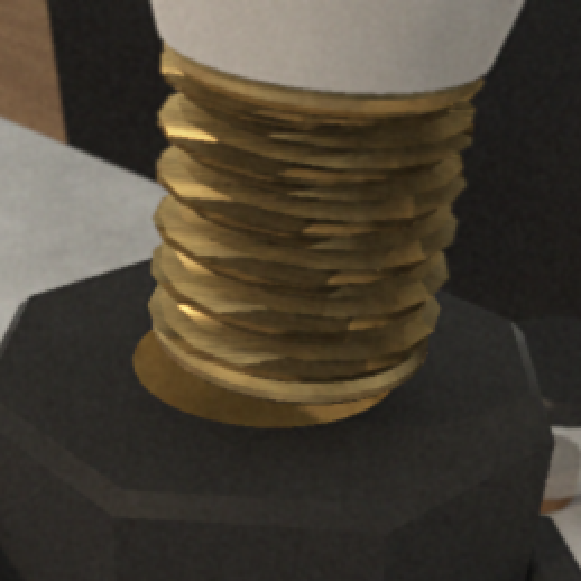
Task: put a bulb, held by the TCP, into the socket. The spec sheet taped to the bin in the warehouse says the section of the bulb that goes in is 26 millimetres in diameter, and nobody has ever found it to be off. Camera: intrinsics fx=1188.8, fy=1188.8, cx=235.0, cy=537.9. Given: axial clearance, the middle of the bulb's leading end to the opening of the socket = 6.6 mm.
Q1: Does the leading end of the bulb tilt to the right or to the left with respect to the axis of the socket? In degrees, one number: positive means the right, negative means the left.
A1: -3

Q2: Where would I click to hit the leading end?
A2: (289, 336)

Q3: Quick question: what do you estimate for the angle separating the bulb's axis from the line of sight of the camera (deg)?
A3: 62°

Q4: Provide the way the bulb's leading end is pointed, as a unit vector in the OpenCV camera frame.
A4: [-0.08, 0.79, 0.61]

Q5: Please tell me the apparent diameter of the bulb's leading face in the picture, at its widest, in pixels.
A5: 258 px

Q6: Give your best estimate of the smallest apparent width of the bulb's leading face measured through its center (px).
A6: 123 px

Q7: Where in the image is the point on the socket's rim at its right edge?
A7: (397, 366)

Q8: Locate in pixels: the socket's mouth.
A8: (265, 359)

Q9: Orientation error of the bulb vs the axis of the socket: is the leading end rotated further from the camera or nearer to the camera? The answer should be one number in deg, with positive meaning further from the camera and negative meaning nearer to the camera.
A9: 2

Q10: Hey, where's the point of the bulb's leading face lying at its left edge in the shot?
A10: (161, 324)

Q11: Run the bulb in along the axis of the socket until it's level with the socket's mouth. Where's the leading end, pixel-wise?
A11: (285, 400)

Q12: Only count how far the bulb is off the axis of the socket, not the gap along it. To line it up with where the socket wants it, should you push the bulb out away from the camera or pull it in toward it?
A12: Push out

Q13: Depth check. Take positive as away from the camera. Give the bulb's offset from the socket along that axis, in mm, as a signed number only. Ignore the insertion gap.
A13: -8

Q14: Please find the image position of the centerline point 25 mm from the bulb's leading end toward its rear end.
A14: (323, 52)
